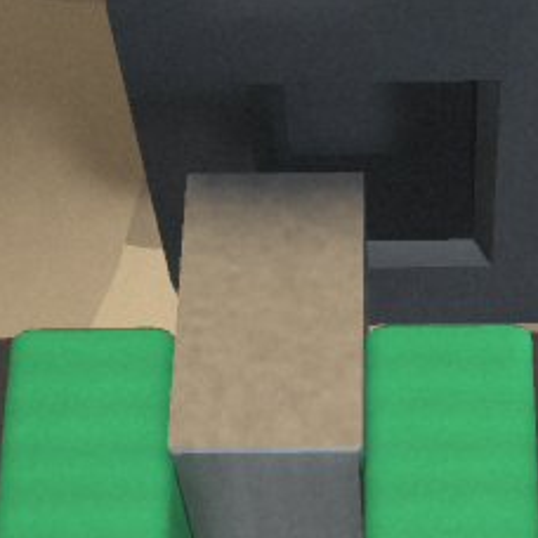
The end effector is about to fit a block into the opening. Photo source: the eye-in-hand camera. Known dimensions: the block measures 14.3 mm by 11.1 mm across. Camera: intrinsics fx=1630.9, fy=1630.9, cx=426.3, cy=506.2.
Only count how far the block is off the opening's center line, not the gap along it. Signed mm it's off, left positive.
6.3 mm
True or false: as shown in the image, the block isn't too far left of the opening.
False
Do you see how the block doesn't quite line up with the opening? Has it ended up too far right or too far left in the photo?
It's ended up too far left.
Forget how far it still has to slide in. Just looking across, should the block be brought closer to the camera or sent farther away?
farther away
